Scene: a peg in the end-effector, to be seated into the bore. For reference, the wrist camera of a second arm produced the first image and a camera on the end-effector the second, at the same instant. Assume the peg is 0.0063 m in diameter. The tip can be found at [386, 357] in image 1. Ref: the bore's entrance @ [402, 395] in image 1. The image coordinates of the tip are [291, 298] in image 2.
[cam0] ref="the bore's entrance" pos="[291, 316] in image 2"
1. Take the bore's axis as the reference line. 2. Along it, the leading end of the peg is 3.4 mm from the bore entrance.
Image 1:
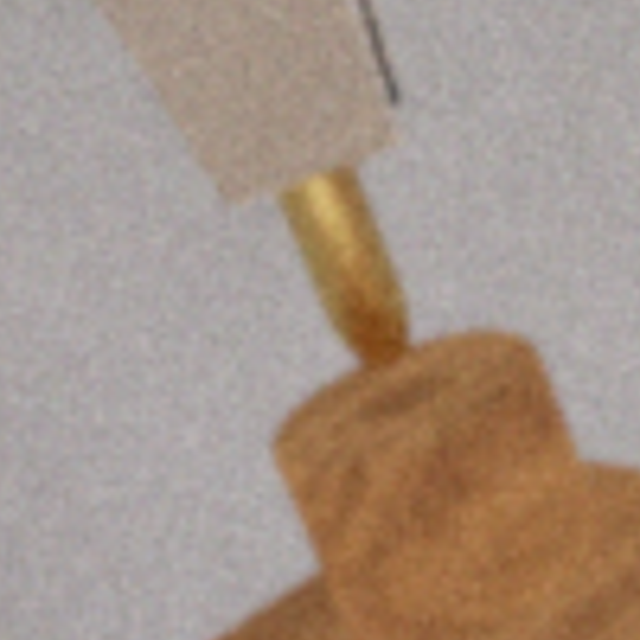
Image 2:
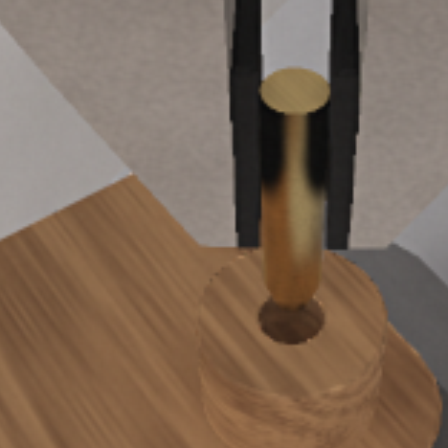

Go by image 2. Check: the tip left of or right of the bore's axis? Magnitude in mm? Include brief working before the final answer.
Tip at [291, 298], bore at [291, 316]
Gap along the axis ≈ 3.4 mm
Pushed straight in, it lands at [291, 316]
Its miss has a component of 0.0 px left
Scale that way ≈ 8.89 px/mm
Offset = 0.0 / 8.89 = 0.0 mm
Answer: 0.0 mm

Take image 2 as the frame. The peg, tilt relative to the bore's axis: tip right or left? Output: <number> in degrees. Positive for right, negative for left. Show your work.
Tip at [291, 298]
30 mm back along its center line: [295, 94]
If it were straight, that would be at [295, 94]
The difference has a component of 0.0 px right
At about 11.14 px/mm, that's 0.0 / 11.14 = 0.0 mm
Its tail end leans asin(0.0 / 30) = 0° that way
Answer: 0

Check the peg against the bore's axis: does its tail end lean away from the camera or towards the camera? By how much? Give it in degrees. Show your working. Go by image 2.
If it were straight, the peg would be seen about 37° from end-on
It's seen about 37° from end-on
Its tail end leans 37 - 37 = 0°
Answer: 0°
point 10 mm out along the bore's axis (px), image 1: [355, 279]
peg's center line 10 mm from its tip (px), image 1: [338, 239]
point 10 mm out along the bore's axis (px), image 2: [292, 259]
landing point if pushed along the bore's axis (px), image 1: [402, 395]
